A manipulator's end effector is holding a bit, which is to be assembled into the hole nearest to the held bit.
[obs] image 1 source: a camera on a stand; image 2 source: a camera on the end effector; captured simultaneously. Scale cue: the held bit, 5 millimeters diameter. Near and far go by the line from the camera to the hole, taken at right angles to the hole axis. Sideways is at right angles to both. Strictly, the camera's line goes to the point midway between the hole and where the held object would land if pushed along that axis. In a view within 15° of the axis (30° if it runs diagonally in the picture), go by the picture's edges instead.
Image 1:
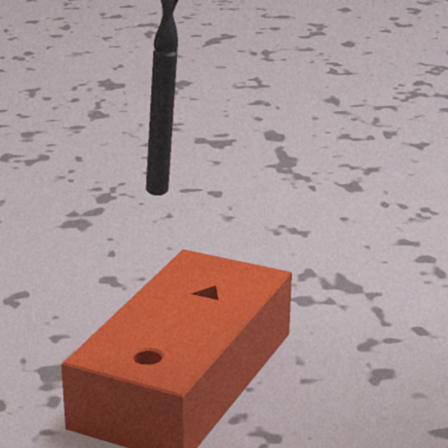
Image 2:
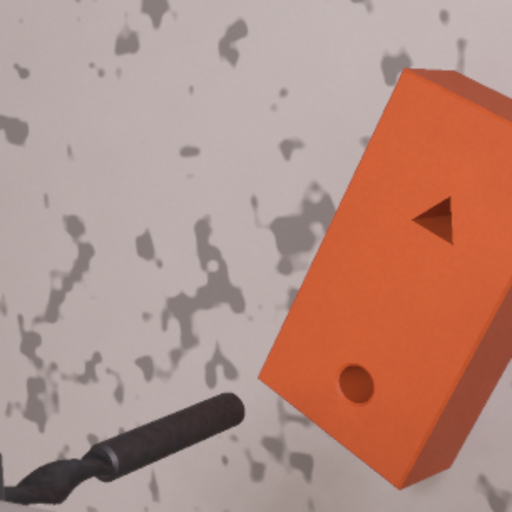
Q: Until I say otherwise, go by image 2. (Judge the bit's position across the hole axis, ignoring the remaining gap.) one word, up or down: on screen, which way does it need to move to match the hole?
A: down
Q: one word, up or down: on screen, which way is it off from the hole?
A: up
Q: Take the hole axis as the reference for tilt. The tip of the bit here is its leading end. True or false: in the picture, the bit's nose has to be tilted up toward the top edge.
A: False
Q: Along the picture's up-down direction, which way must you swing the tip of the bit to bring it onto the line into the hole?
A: Downward
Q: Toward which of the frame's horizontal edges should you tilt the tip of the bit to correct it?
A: Toward the bottom edge
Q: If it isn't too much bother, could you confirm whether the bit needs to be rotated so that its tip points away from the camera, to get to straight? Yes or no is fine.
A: No
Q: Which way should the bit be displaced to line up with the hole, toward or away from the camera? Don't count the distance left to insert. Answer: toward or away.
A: away
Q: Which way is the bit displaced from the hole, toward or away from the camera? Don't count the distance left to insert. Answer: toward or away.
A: toward
